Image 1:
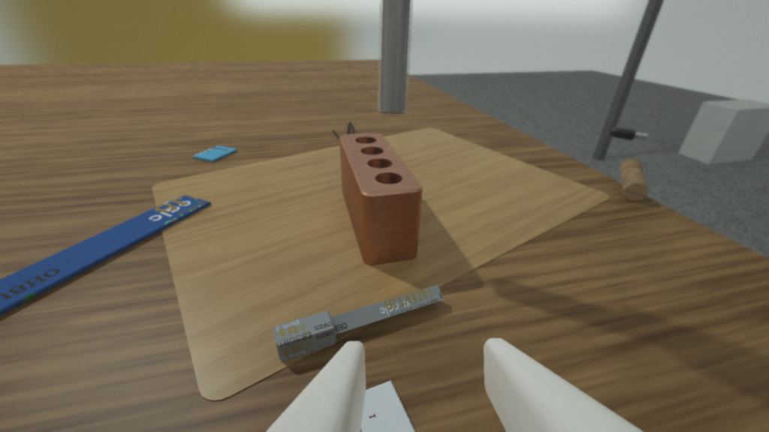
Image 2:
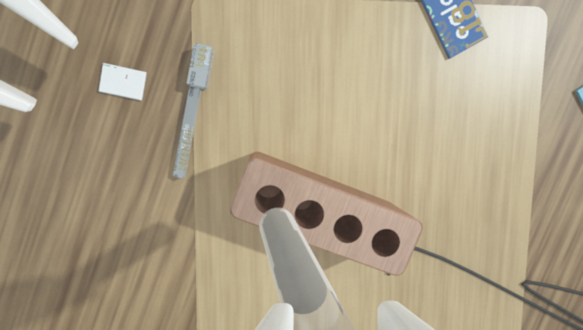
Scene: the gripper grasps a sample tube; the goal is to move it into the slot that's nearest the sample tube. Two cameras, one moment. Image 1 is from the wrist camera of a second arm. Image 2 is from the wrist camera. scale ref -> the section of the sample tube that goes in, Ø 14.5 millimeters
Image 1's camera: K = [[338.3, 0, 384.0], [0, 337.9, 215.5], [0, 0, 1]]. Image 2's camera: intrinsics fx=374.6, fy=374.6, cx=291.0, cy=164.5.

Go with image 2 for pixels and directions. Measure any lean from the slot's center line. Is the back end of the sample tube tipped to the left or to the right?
right

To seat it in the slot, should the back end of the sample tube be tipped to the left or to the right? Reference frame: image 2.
left

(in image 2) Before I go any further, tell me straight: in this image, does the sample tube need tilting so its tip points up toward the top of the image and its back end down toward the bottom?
No

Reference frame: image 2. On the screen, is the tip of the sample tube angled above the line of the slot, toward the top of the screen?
Yes

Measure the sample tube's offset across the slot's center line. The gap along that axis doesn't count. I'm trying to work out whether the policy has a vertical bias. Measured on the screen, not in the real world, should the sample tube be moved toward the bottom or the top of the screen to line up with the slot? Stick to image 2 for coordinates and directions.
Top

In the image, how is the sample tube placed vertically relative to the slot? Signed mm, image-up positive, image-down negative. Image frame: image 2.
-3 mm

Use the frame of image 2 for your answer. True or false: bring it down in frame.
False

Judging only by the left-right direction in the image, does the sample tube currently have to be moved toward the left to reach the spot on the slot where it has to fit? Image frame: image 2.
Yes

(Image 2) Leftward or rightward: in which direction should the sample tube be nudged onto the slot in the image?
Leftward
